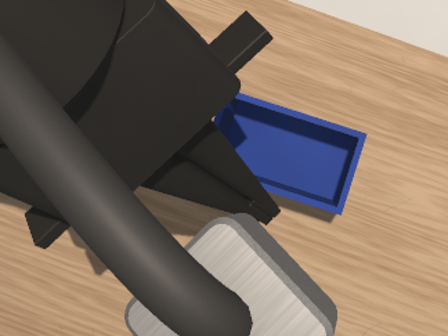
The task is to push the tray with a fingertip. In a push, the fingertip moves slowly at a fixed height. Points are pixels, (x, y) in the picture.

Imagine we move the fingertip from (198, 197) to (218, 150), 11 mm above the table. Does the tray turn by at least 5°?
Yes.
